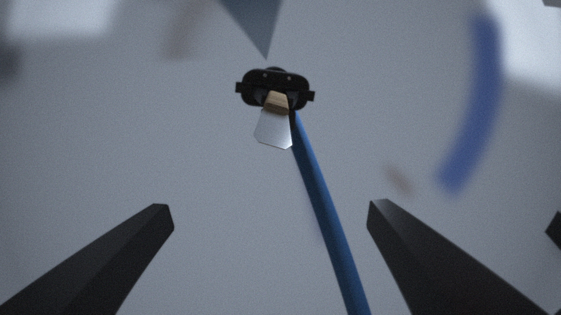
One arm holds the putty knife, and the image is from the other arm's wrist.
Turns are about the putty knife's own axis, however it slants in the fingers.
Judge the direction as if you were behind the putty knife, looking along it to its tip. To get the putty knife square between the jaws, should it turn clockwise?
Yes
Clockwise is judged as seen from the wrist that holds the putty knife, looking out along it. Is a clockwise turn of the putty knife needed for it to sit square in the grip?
Yes
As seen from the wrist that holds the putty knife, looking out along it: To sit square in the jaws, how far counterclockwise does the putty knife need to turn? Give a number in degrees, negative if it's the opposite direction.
-10
